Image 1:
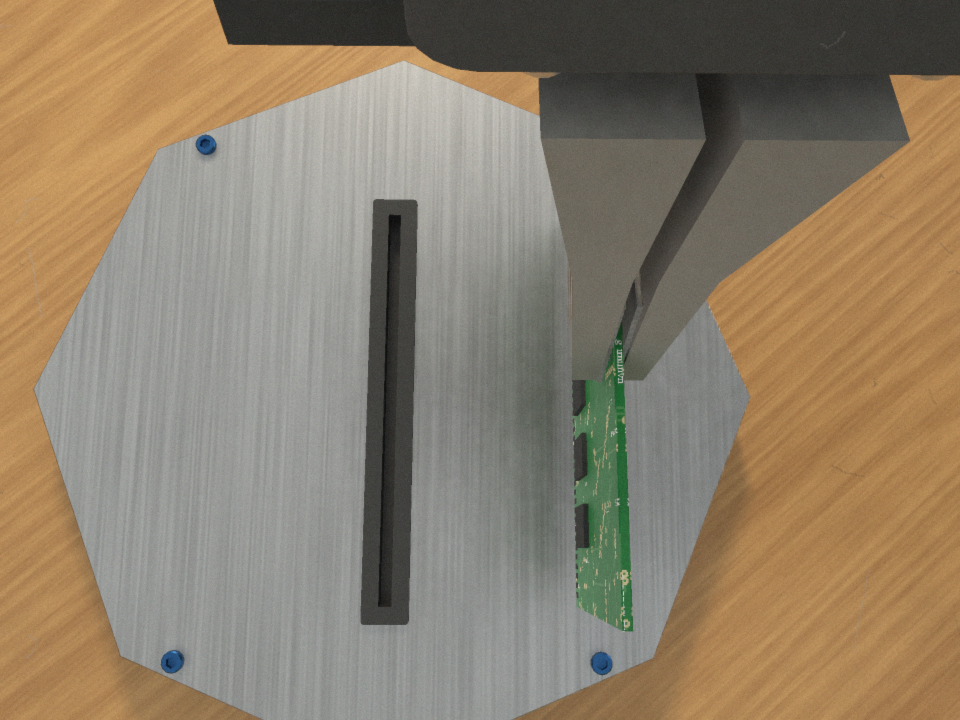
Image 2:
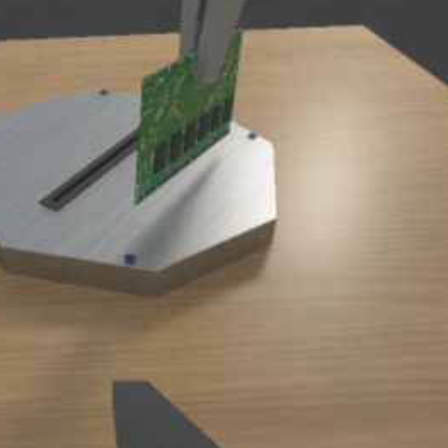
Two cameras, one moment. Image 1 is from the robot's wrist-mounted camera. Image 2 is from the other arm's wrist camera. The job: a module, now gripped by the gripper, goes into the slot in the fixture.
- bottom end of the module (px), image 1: (575, 393)
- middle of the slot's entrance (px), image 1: (389, 403)
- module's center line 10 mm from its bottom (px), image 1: (580, 384)
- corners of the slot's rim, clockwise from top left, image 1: (388, 218), (400, 218), (391, 602), (378, 602)
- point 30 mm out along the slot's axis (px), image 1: (377, 389)
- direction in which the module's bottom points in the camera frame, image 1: [0.00, 0.24, 0.97]
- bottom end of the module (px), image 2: (187, 165)
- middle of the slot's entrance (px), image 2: (109, 158)
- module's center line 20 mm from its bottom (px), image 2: (191, 127)
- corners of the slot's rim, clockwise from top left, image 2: (52, 199), (152, 123), (157, 124), (57, 201)
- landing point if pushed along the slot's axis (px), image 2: (185, 183)
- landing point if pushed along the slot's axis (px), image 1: (569, 398)
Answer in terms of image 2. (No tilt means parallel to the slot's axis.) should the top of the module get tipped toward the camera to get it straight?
yes
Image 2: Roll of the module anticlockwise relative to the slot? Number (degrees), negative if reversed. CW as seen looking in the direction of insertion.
0
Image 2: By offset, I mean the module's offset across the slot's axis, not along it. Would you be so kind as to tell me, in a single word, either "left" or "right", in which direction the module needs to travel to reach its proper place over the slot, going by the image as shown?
left
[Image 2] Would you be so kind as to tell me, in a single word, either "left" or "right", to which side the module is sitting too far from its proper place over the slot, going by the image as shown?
right
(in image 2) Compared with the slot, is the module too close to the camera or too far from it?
Too close
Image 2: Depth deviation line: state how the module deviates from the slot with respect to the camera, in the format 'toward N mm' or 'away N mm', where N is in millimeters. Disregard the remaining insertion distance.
toward 20.3 mm
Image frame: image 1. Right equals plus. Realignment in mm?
-43.9 mm
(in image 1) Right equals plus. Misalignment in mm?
43.9 mm
